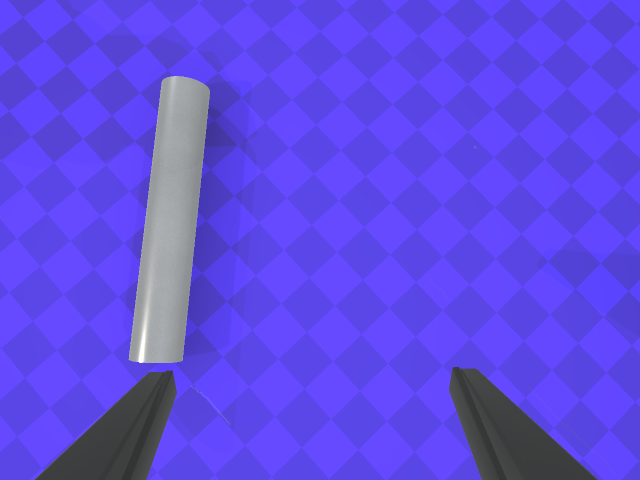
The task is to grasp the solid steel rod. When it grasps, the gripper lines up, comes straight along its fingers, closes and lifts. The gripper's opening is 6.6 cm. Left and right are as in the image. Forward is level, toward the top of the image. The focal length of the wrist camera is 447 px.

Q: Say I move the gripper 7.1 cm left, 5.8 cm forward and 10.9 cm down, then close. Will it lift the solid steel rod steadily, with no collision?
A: Yes.
